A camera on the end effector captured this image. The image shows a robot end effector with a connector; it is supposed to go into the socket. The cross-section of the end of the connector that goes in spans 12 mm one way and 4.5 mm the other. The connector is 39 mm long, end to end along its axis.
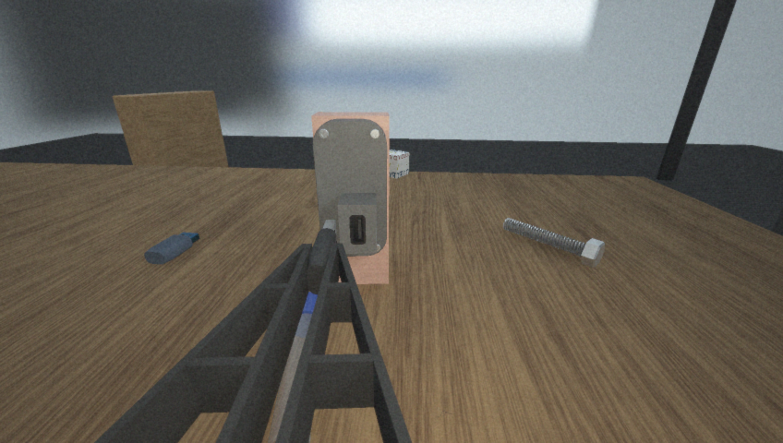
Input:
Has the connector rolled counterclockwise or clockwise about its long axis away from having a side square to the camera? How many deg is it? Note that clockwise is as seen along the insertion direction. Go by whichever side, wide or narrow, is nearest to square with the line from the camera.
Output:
counterclockwise, 19°
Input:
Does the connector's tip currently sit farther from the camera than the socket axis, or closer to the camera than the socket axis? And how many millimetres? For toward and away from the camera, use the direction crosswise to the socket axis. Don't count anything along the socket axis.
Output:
farther, 3.4 mm
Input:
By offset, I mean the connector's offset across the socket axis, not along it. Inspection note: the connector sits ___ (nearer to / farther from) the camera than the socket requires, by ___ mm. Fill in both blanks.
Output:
Farther from, 3.4 mm
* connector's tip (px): [331, 231]
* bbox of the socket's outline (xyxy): [351, 217, 363, 242]
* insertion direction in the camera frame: [-0.04, -0.39, 0.92]
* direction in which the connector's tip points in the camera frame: [-0.04, -0.39, 0.92]
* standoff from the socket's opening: 0.2 mm
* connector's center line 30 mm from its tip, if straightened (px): [321, 266]
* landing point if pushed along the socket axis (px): [331, 231]
